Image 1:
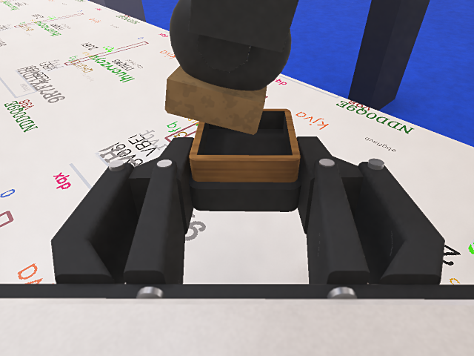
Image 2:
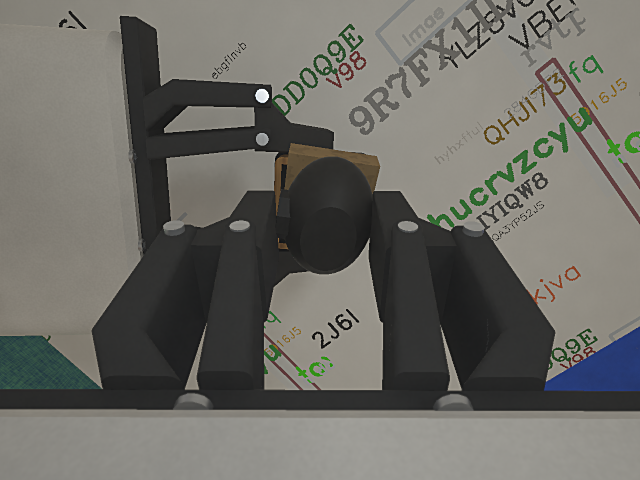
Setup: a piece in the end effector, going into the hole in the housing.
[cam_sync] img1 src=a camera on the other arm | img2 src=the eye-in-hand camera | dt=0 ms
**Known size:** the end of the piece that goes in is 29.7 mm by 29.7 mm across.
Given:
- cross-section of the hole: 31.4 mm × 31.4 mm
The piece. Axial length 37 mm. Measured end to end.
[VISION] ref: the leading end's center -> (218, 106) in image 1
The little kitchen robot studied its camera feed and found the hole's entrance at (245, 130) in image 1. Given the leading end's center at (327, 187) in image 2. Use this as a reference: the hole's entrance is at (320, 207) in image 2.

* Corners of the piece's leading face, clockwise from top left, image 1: (189, 83), (259, 101), (253, 134), (167, 113)
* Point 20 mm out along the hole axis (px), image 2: (318, 221)
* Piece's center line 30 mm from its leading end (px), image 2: (327, 228)
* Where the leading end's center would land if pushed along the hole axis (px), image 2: (327, 183)
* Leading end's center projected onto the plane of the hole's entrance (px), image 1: (219, 127)
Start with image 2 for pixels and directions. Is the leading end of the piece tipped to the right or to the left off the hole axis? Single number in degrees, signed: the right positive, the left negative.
-1
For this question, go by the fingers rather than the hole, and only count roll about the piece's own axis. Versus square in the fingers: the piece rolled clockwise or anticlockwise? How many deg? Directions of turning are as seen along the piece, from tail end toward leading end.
Clockwise, 9 deg
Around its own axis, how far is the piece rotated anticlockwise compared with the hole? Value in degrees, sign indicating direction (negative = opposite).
-5
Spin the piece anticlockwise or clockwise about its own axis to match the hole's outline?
Anticlockwise
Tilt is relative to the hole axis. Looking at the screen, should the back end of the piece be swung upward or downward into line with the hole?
upward
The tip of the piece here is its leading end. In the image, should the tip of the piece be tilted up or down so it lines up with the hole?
down
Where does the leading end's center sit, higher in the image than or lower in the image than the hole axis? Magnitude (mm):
Higher, 9.4 mm
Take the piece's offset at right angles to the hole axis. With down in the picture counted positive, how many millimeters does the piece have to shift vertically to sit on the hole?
9.4 mm
